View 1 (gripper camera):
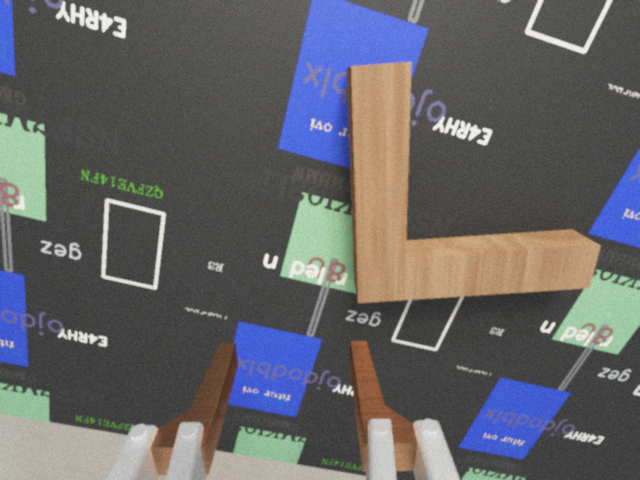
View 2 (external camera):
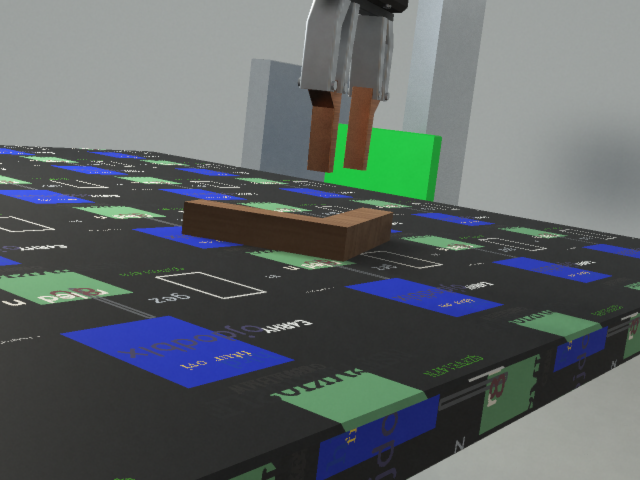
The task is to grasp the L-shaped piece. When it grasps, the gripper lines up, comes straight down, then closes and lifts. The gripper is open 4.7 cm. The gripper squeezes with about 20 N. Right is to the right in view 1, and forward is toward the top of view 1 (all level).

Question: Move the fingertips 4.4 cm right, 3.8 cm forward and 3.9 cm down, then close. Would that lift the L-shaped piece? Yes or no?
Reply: Yes

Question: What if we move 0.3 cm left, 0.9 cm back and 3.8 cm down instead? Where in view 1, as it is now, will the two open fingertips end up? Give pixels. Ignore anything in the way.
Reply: (247, 318) and (337, 317)

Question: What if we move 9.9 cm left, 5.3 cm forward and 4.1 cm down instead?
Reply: (27, 203) and (130, 202)

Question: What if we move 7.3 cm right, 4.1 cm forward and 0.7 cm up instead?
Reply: (428, 275) and (558, 273)
